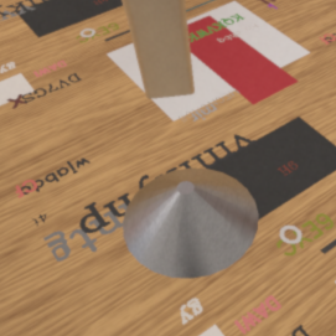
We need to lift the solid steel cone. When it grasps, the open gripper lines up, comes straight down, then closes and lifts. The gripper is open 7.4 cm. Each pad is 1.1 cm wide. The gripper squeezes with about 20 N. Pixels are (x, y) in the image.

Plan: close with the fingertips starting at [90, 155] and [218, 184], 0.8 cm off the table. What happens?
A finger hits the solid steel cone on the way in.
